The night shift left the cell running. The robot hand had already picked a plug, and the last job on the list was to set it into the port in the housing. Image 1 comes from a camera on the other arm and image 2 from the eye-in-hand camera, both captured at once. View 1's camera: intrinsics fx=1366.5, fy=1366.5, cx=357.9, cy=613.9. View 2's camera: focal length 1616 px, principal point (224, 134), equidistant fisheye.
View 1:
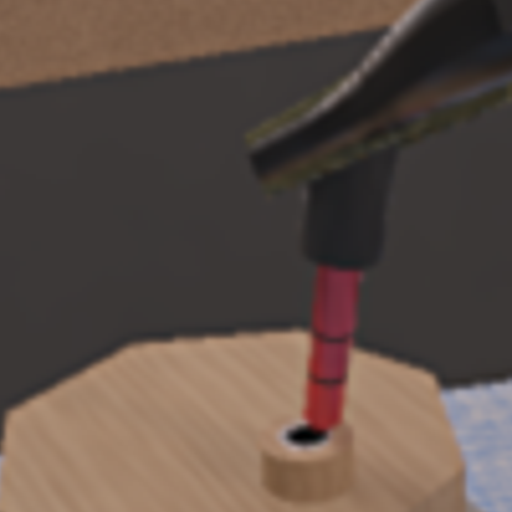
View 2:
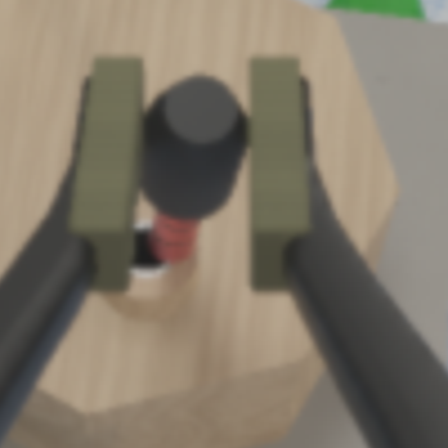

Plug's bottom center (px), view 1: (322, 421)
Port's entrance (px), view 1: (306, 435)
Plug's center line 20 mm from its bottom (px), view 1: (334, 310)
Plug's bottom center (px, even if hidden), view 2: (172, 243)
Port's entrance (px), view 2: (146, 249)
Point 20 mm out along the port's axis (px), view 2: (146, 183)
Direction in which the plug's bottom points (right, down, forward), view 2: [-0.09, 0.34, 0.94]
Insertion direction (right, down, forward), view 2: [-0.04, 0.49, 0.87]
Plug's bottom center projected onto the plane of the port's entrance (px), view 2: (172, 245)
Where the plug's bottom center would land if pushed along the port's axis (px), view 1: (322, 427)

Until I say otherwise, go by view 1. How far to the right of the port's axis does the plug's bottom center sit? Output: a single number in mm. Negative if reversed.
2.6

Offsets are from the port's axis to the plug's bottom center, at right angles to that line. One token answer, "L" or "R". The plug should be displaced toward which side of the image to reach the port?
L

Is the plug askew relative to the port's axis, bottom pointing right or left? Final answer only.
Left

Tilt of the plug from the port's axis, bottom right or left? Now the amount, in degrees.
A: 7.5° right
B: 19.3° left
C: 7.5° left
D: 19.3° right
C

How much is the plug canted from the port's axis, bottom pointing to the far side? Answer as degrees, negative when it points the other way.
6.0

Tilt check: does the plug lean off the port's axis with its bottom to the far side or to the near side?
Far side

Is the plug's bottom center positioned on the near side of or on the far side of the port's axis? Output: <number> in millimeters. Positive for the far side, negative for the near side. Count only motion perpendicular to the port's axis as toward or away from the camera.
2.5

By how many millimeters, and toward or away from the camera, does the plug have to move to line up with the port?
2.5 mm toward the camera.
